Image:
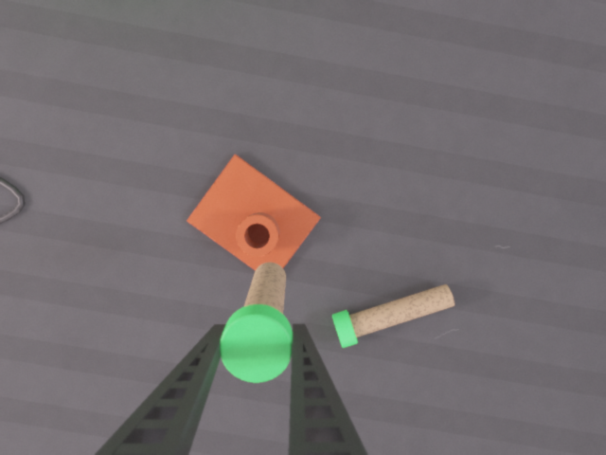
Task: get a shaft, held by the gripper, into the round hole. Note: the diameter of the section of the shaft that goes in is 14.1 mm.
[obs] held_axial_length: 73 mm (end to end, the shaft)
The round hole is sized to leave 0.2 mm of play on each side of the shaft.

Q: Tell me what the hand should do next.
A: Tilt the shaft's tail end 6° toward the top of the picture, pivoting on its tip. Move the shaft 10.6 mm to the left and 11.6 mm toward the top of the picture. Then guide it straight in.
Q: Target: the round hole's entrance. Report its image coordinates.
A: [257, 236]
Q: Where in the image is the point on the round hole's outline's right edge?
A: [269, 236]
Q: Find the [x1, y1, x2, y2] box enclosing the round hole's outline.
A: [244, 223, 269, 248]
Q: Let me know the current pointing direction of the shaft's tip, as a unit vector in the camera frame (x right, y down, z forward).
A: [-0.01, -0.18, 0.98]
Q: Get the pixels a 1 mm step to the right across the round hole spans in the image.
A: 1.8
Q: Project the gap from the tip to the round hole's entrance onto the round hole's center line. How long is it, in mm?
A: Hard to tell when looking along the axis: probably 58 to 86 mm. A side view would help.
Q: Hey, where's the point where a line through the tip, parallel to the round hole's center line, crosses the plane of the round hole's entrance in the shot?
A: [275, 256]
